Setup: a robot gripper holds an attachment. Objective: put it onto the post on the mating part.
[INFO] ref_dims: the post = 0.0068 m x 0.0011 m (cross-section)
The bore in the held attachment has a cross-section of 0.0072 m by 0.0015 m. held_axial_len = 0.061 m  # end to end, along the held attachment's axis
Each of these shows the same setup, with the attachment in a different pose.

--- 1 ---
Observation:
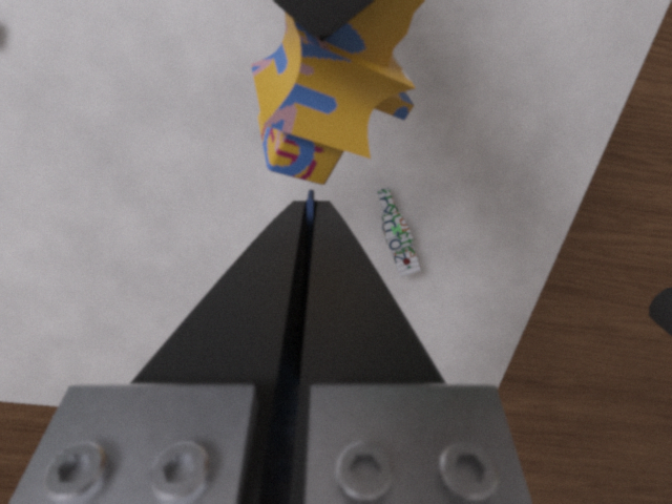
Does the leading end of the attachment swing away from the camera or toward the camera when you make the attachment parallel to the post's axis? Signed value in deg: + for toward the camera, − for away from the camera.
21
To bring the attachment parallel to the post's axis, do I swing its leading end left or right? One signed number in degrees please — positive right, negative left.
25
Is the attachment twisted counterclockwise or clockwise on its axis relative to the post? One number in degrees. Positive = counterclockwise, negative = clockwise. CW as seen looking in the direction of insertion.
18
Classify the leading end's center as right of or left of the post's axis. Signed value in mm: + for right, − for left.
-3.6
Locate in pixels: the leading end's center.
(289, 150)
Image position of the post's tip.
(310, 193)
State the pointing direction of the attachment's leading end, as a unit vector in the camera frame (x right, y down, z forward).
[-0.45, 0.66, 0.60]
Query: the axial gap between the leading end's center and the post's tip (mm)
8.6 mm

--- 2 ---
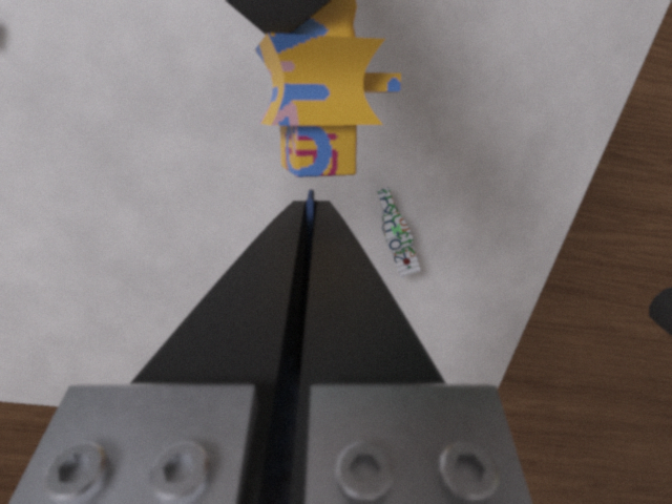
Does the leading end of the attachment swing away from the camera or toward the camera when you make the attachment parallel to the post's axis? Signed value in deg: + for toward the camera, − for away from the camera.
-7
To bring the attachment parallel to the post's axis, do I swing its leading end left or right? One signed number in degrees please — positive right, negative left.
0
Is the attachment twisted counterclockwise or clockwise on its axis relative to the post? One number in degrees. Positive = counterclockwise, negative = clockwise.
15
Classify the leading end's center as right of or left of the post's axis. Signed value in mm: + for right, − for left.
1.2
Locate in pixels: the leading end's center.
(316, 170)
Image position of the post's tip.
(310, 193)
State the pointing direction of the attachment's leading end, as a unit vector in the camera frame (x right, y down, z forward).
[0.00, 0.95, 0.30]
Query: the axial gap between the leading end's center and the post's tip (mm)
4.3 mm

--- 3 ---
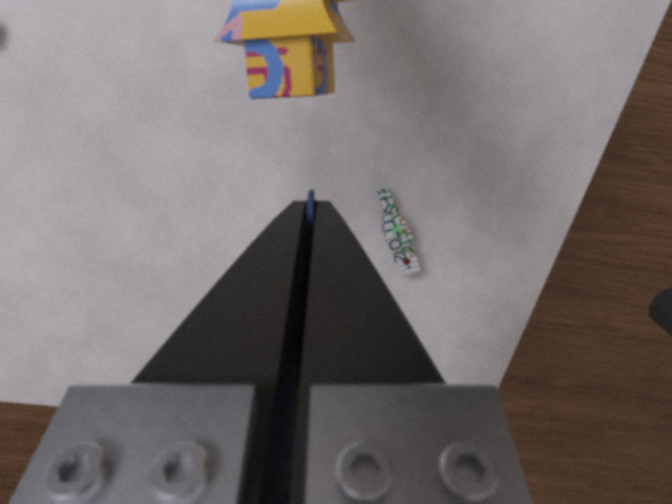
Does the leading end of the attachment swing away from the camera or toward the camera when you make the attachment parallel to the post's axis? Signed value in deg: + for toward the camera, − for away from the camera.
-3
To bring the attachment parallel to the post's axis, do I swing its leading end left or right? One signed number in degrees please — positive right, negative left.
-2
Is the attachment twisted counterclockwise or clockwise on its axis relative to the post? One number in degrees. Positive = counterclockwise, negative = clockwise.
-11
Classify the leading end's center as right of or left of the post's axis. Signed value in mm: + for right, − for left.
-2.2
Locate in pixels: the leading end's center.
(295, 95)
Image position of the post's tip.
(310, 193)
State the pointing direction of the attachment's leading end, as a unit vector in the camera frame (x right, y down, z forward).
[0.05, 0.93, 0.35]
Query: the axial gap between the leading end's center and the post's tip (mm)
18.0 mm

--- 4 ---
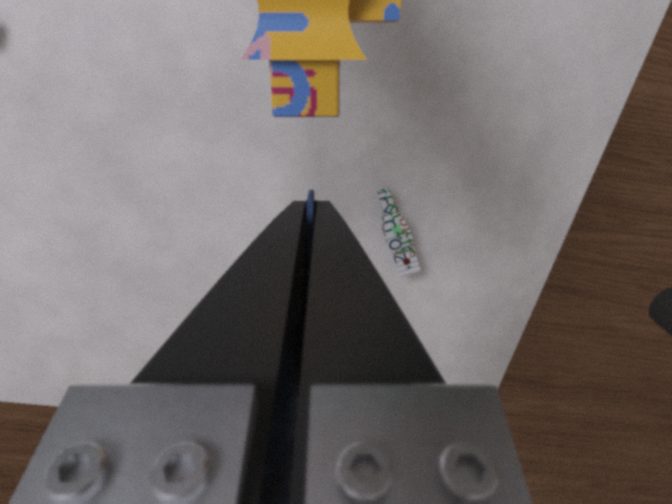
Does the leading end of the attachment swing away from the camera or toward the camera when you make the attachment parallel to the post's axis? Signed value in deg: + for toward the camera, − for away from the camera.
0
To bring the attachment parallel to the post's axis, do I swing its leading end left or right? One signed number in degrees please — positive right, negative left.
0
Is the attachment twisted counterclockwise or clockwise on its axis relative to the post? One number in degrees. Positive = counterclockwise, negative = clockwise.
0
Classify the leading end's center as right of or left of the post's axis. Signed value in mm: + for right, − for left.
0.0
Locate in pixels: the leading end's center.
(308, 111)
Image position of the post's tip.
(310, 193)
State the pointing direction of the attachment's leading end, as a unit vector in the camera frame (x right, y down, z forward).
[0.00, 0.91, 0.40]
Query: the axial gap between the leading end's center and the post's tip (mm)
15.2 mm

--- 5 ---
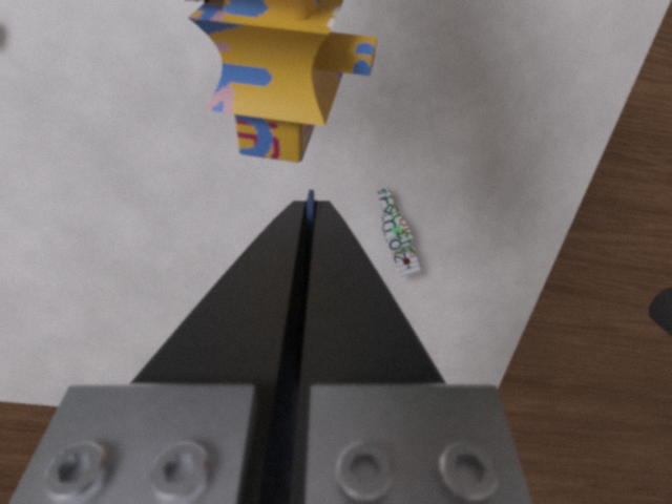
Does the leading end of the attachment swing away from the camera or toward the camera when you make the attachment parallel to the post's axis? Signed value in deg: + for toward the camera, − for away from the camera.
23
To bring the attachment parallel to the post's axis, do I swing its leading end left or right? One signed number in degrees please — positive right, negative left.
1
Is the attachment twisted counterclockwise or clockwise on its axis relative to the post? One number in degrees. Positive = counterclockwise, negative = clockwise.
-9
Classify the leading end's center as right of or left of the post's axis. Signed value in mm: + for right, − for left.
-5.0
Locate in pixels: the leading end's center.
(281, 133)
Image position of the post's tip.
(310, 193)
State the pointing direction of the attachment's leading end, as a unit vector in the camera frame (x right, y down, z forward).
[-0.05, 0.69, 0.72]
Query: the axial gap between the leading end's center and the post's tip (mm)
11.3 mm

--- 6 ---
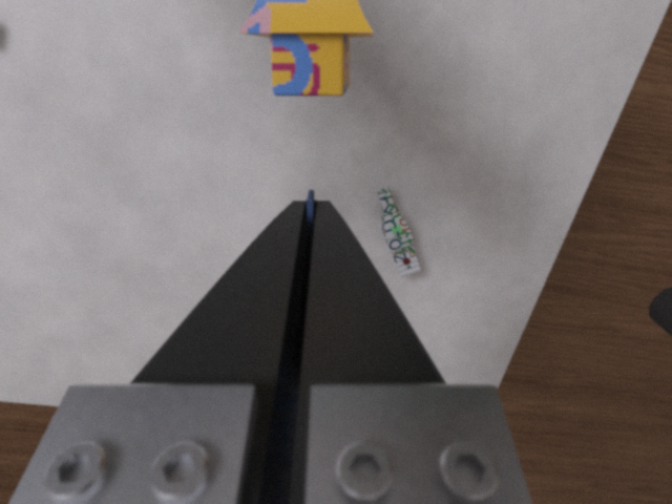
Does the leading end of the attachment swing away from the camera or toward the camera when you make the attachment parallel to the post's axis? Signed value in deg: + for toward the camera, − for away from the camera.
0
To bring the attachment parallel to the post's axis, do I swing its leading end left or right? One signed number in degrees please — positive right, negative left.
0
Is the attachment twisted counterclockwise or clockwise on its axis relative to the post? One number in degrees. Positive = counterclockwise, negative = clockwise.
-4
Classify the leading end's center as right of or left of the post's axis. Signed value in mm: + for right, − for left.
1.1
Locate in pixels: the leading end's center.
(314, 92)
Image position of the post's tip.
(310, 193)
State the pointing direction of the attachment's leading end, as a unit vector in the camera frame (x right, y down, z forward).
[0.00, 0.91, 0.40]
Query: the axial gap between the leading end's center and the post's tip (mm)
18.8 mm

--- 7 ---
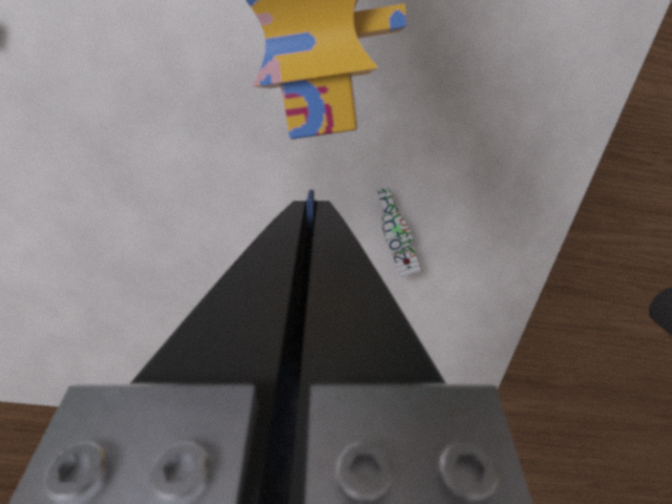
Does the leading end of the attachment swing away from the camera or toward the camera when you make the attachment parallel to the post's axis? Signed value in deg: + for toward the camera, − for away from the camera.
-5
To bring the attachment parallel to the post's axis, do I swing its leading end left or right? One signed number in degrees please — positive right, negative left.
-8
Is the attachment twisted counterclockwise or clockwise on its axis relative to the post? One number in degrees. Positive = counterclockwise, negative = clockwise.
0
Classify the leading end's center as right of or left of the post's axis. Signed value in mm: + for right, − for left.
2.8
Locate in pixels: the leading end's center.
(324, 131)
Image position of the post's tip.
(310, 193)
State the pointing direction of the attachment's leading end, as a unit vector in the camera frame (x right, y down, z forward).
[0.14, 0.94, 0.33]
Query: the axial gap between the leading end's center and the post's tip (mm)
12.2 mm

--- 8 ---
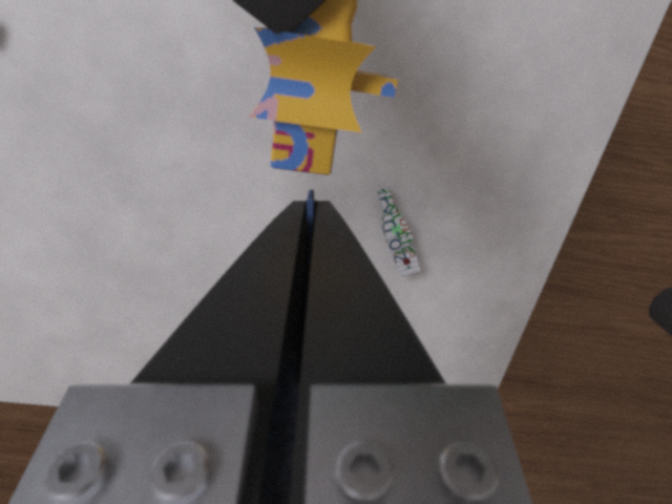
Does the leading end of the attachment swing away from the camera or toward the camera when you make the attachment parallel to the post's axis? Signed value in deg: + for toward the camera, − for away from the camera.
3
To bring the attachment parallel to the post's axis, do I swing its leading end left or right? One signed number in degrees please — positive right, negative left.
8
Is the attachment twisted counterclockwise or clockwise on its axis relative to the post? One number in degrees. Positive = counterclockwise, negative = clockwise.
3
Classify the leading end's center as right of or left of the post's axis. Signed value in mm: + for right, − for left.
-1.6
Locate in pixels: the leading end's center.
(301, 160)
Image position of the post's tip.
(310, 193)
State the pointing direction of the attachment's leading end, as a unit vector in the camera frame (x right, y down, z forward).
[-0.14, 0.89, 0.44]
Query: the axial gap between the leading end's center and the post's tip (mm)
5.7 mm
